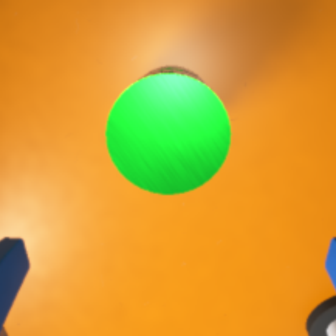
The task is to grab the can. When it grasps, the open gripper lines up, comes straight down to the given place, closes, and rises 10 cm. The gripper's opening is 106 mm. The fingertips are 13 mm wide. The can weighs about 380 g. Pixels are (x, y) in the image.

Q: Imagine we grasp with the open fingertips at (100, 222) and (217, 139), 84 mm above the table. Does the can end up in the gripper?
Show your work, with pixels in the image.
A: Way in: a finger hits the can at (217, 143).
Answer: No.
